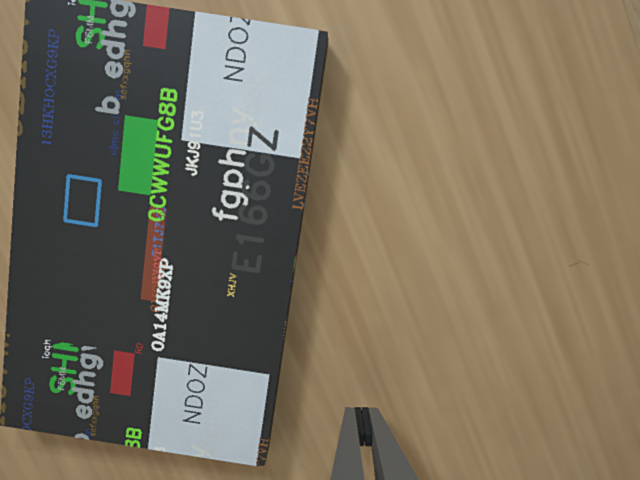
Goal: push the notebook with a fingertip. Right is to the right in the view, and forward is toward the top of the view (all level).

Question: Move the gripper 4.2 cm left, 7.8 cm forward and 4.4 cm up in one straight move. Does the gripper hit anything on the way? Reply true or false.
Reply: false
